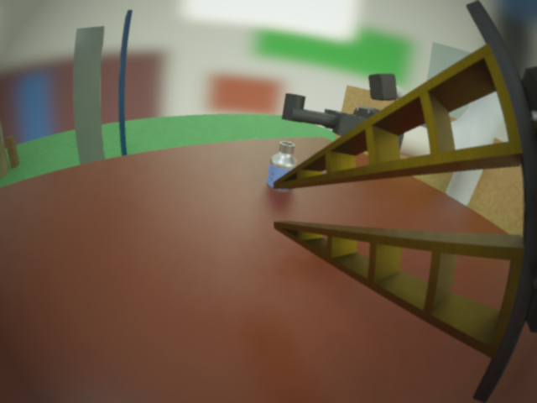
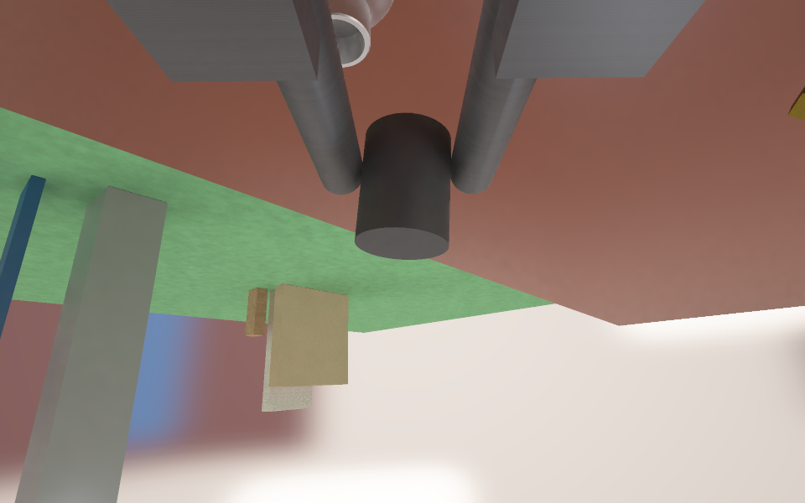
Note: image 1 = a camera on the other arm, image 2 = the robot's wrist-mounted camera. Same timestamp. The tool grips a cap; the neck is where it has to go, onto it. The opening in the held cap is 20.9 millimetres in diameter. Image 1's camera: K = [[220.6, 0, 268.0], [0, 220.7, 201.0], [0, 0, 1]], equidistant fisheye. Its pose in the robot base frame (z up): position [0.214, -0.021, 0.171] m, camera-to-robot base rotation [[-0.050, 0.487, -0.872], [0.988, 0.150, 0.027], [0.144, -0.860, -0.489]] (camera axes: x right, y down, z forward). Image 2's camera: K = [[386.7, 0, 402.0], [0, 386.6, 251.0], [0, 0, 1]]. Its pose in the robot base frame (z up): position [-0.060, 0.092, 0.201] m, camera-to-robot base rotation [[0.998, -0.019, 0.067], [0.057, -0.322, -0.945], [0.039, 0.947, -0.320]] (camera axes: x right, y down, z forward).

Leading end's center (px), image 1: (291,120)
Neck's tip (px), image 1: (287,143)
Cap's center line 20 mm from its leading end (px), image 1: (294,104)
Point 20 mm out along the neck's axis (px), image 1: (290,128)
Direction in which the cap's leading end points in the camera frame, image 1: [-0.14, 0.90, 0.40]
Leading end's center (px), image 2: (408,140)
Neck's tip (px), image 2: (337,43)
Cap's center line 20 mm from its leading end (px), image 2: (404,203)
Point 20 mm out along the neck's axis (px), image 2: (336,96)
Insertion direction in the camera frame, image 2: [-0.04, -0.95, 0.32]
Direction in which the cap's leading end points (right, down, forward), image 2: [0.06, -0.95, 0.32]
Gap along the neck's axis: 33.5 mm
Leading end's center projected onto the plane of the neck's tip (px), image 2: (403,48)
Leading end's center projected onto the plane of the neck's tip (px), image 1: (286,147)
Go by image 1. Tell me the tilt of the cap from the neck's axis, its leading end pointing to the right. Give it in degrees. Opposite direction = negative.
1
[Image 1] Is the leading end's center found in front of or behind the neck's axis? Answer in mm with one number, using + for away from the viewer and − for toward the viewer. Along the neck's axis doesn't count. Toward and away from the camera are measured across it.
-20.3
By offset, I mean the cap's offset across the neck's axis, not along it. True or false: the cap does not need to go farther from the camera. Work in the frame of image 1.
False
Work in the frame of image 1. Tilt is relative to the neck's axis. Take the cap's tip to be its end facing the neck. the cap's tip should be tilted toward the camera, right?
no
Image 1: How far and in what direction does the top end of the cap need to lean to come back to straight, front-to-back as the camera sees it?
6° toward the camera
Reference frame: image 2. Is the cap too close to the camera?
No.
